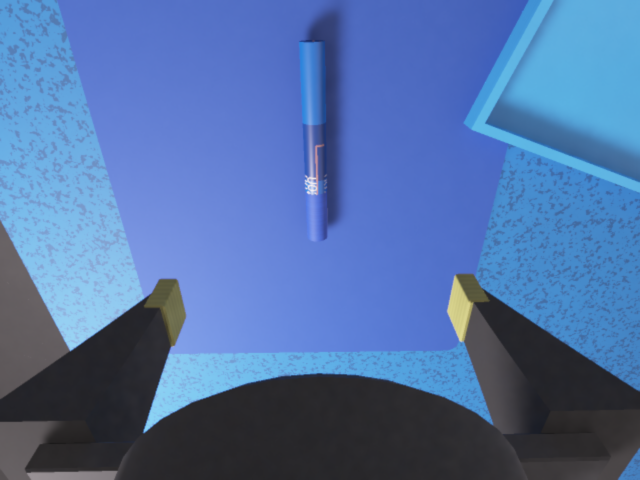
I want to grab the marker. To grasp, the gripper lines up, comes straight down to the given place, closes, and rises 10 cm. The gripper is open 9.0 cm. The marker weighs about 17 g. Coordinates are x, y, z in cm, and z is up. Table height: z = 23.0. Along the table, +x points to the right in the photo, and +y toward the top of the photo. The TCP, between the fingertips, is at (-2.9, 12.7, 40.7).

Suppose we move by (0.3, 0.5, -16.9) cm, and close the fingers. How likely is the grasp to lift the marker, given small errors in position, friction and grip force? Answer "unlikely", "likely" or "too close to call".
too close to call

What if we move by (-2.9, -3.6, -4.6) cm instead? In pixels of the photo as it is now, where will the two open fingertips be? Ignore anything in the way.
(162, 295) and (349, 292)

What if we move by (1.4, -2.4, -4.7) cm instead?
(251, 273) and (442, 270)

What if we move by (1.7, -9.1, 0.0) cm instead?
(256, 454) and (454, 450)

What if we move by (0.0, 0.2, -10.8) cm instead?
(235, 172) and (394, 170)

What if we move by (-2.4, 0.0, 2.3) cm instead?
(77, 349) and (392, 344)

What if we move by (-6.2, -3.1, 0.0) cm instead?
(31, 364) and (272, 359)

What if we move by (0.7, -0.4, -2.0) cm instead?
(218, 272) and (453, 268)

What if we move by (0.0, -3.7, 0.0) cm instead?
(200, 373) and (434, 368)
